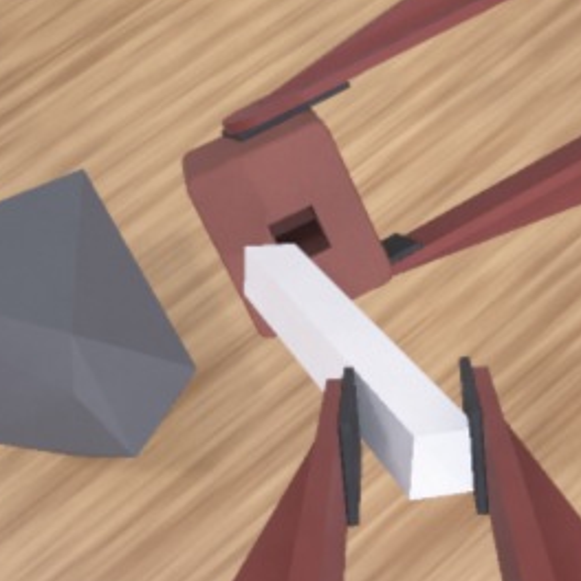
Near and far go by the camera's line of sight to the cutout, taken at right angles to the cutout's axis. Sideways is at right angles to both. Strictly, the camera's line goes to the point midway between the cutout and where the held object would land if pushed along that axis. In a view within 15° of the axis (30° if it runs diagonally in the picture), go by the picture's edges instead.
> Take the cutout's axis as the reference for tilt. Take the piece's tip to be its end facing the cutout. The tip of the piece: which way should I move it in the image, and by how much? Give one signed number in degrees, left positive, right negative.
-8°
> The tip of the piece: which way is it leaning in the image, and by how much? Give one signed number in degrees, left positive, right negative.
8°
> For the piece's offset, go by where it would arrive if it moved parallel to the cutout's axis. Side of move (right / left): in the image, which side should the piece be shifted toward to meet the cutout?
Right
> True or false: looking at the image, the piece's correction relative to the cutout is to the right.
True
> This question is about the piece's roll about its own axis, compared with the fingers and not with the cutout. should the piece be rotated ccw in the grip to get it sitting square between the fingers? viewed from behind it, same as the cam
yes
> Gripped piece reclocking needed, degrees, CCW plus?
+9°
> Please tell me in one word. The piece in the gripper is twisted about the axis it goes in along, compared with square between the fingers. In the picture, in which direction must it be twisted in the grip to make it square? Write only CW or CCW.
CCW
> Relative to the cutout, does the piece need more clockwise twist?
No.
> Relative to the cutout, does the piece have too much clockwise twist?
Yes.
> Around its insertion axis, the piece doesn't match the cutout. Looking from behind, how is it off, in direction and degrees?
Clockwise by 26°
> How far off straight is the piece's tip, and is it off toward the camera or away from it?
8°, toward the camera
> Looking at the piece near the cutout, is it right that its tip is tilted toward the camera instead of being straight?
Yes
